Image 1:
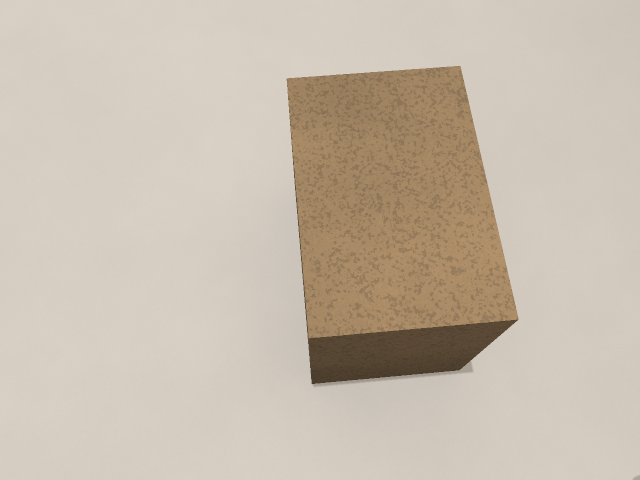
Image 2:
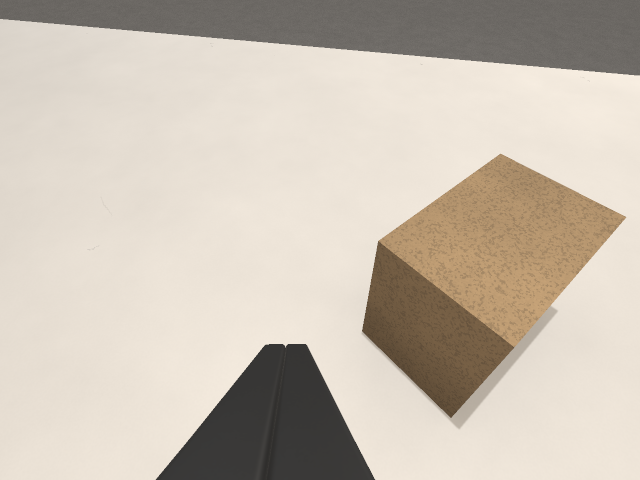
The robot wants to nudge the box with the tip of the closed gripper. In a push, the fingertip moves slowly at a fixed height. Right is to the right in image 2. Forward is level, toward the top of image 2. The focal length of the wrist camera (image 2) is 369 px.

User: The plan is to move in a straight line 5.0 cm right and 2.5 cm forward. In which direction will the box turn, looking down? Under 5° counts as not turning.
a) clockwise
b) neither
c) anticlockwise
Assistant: b

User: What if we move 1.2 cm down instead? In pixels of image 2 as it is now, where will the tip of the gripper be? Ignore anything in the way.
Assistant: [288, 374]

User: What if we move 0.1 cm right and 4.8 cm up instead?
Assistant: [276, 266]

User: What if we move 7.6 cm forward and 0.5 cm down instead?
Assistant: [297, 204]
